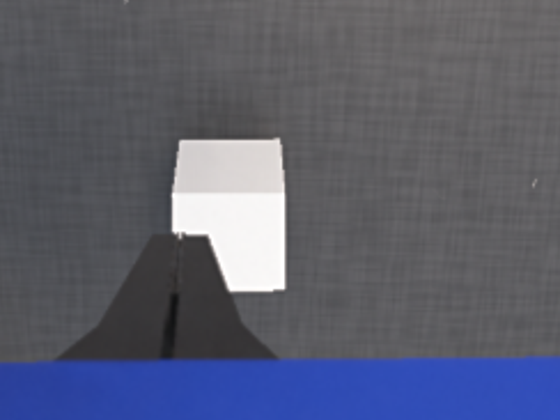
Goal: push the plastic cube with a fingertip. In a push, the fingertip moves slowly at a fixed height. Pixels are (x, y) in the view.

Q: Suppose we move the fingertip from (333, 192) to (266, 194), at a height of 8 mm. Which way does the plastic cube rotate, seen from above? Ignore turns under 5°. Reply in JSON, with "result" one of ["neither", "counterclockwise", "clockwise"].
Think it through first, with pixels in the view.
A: In the view, it goes mostly left.
The center of mass is at (230, 211). Projected to the push's height, it's at (230, 194).
The push's line passes through the center of mass.
Pushing left, through the center of mass, slides it with almost no turn.
Answer: {"result": "neither"}
